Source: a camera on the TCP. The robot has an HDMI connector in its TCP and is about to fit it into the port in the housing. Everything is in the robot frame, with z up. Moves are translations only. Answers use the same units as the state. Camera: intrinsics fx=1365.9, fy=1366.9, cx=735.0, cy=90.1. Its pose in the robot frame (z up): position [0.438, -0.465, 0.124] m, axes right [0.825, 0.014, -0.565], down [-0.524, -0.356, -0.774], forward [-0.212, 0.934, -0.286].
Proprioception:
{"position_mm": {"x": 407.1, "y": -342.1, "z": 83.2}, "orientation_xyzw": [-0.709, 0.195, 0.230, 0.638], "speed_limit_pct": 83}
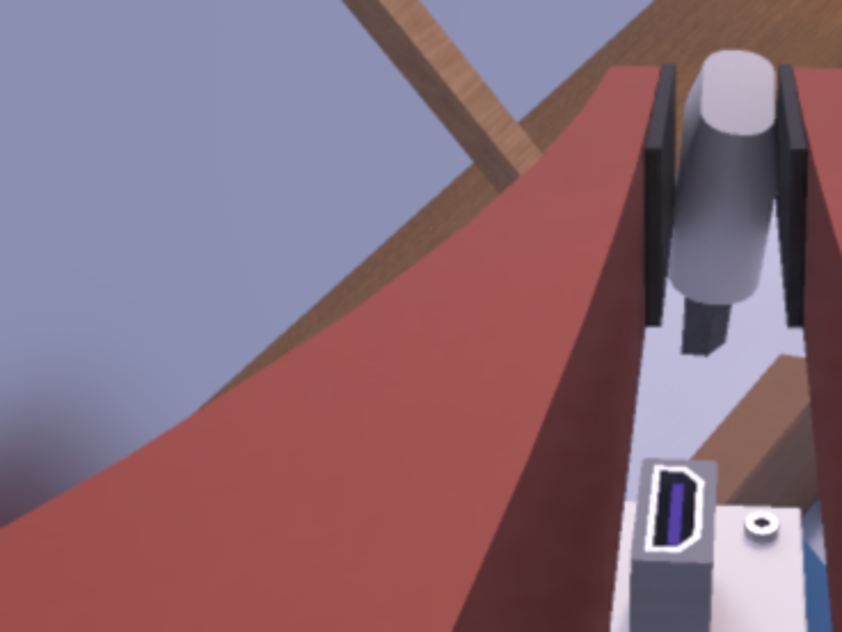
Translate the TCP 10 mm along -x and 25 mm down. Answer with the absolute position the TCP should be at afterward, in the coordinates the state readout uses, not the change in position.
{"x": 397.1, "y": -342.1, "z": 58.2}
